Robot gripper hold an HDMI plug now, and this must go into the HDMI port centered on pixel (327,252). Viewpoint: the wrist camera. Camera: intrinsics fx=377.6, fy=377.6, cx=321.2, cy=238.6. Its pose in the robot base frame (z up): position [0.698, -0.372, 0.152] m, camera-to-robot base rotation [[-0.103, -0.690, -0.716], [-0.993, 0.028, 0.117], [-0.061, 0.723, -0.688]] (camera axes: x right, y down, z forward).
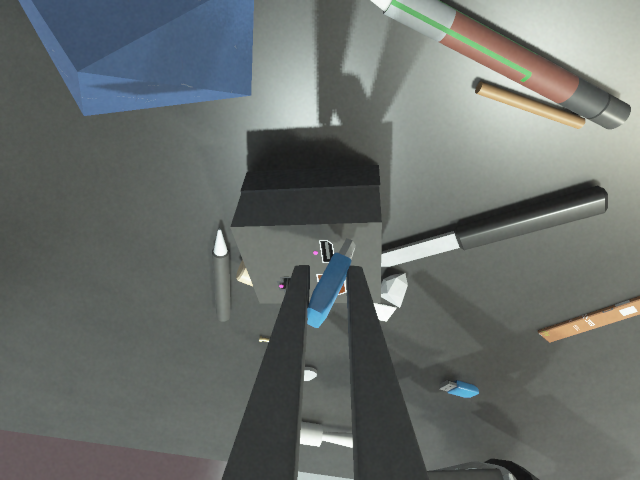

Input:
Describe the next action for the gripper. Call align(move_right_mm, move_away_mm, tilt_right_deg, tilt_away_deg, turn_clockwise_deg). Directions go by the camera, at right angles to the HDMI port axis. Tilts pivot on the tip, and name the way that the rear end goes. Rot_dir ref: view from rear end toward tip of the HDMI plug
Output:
align(-9.1, 10.7, 21, -2, -15)
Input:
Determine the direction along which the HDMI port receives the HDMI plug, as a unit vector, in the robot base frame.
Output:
[0.00, 0.00, -1.00]
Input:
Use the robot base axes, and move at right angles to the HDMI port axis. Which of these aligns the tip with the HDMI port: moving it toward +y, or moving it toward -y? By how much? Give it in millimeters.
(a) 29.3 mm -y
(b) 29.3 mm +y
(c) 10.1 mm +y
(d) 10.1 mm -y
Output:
c
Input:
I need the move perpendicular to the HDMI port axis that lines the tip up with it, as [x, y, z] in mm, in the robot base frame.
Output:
[-9.7, 10.1, 0.0]
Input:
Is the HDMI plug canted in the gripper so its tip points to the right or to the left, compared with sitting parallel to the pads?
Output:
Right
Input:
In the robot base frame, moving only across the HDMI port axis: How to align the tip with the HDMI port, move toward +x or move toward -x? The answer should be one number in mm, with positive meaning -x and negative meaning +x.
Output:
9.7
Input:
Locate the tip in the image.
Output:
(348, 250)
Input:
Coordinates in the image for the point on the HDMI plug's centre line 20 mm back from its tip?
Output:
(329, 287)
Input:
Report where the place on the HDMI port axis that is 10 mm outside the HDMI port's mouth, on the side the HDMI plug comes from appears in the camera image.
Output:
(326, 269)
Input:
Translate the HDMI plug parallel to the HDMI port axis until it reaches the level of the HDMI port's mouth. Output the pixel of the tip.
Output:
(348, 236)
